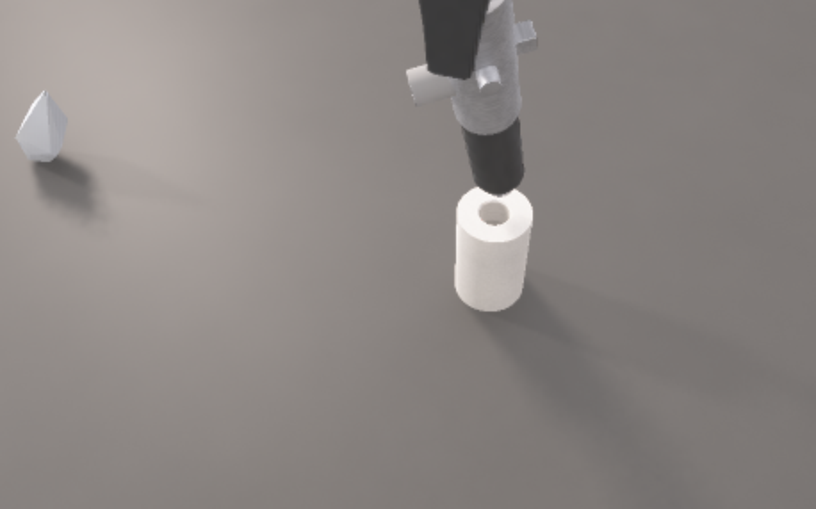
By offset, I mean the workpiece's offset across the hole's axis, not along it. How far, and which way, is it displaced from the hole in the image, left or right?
0.8 mm right
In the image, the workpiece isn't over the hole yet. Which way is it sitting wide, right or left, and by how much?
Right, 0.8 mm
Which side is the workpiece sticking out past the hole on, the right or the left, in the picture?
right
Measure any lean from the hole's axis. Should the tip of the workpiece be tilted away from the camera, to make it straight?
No
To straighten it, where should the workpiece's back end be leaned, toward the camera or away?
It should be leaned away from the camera.
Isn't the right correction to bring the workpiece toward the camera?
Yes
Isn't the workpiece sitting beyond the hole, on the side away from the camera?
Yes
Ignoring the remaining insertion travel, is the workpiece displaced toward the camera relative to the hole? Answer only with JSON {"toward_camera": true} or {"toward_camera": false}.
{"toward_camera": false}
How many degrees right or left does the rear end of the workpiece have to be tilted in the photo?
6.0° right.
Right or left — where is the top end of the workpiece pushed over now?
It is pushed over to the left.
